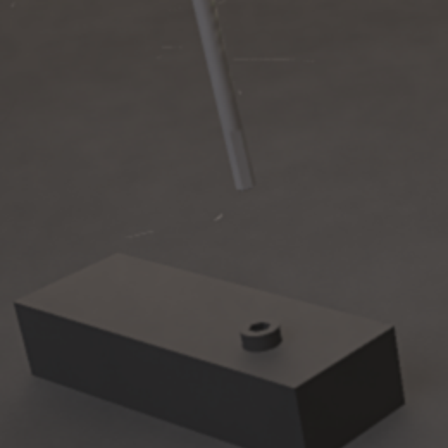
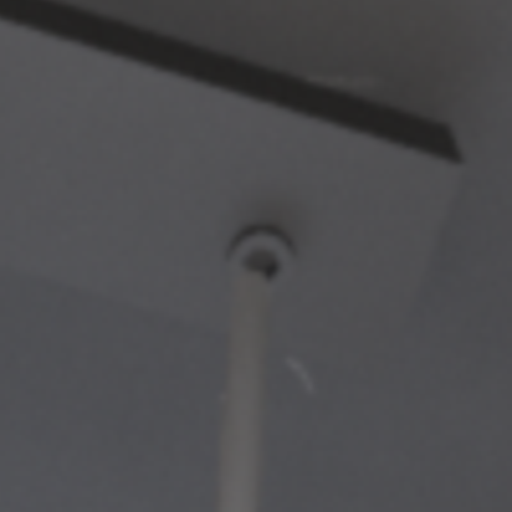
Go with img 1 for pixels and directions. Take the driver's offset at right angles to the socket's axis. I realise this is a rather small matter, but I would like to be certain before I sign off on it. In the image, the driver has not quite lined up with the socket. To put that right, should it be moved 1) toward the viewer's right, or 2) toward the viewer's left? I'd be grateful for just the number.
2
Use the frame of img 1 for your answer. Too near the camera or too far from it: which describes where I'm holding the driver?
Too far from it.
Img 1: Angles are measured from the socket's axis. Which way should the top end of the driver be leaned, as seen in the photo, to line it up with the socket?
Right
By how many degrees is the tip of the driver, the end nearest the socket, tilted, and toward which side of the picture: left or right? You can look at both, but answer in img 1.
3° to the right
